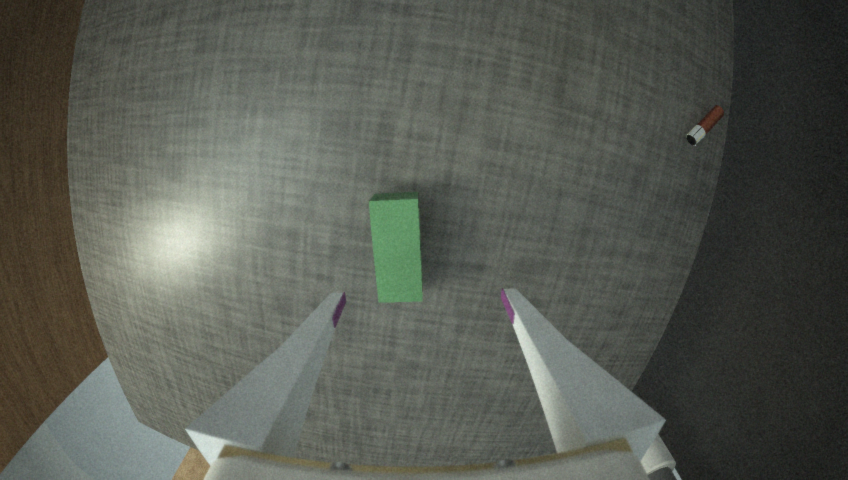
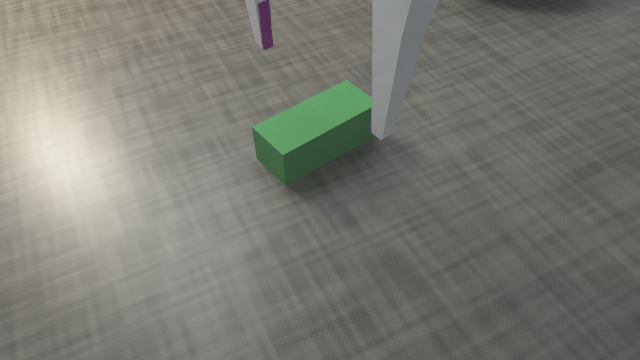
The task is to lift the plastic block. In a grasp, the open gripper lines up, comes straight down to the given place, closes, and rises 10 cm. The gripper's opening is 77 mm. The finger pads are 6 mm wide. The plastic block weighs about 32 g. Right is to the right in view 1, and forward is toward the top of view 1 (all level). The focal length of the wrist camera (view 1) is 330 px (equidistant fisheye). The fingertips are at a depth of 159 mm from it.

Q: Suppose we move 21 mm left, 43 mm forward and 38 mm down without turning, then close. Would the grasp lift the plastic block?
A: No

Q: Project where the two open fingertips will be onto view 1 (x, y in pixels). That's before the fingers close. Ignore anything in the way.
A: [319, 196] and [455, 191]

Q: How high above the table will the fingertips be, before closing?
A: 15 mm

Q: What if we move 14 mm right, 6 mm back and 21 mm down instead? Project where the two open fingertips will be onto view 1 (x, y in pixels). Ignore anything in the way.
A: [378, 288] and [515, 284]

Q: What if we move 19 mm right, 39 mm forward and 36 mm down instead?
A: [387, 203] and [523, 200]
